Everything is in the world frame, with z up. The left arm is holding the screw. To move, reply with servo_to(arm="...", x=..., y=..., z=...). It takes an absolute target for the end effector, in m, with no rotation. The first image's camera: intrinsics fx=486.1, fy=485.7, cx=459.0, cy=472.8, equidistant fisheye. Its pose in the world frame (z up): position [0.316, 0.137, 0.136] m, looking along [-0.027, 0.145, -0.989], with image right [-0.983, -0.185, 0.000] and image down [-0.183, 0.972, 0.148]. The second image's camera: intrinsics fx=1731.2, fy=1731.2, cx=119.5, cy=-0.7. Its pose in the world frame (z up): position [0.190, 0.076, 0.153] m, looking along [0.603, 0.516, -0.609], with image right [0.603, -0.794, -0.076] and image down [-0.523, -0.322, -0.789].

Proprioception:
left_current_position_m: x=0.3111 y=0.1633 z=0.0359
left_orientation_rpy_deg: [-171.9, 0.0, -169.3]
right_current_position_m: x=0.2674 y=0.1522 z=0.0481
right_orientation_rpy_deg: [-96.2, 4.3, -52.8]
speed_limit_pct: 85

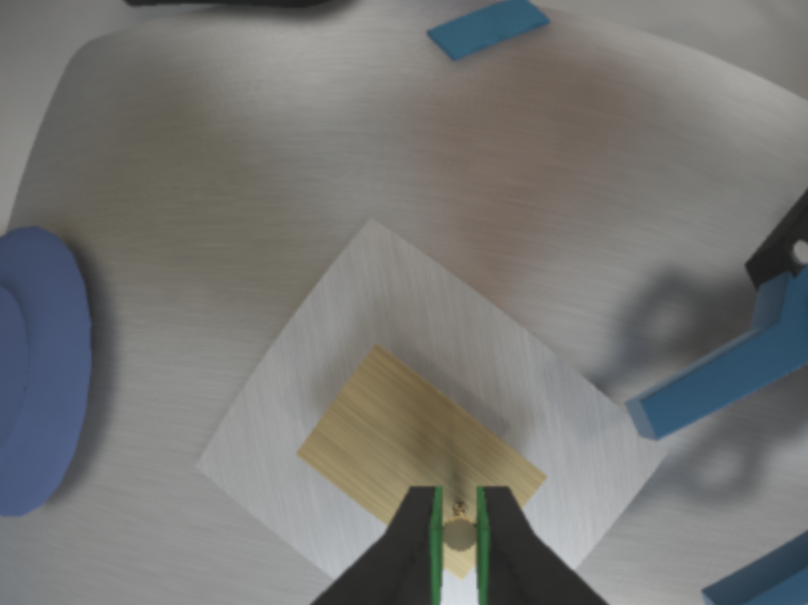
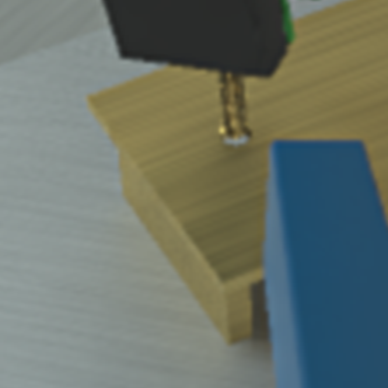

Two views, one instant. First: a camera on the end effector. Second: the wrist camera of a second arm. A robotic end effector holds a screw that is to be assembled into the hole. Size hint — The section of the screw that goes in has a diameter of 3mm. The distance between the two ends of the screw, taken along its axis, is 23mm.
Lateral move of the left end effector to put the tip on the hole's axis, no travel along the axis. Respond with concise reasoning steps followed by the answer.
Now at x=0.3111 y=0.1633 z=0.0359
Move by x=-0.0001 y=-0.0002 z=0.0000
x: 0.3111 - 0.0001 = 0.3110
y: 0.1633 - 0.0002 = 0.1631
z: 0.0359 + 0.0000 = 0.0359
=> servo_to(arm="left", x=0.3110, y=0.1631, z=0.0359)

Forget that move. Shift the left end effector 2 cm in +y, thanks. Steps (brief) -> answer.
Now at x=0.3111 y=0.1633 z=0.0359
Move by x=0.0000 y=0.0200 z=0.0000
x: 0.3111 + 0.0000 = 0.3111
y: 0.1633 + 0.0200 = 0.1833
z: 0.0359 + 0.0000 = 0.0359
=> servo_to(arm="left", x=0.3111, y=0.1833, z=0.0359)
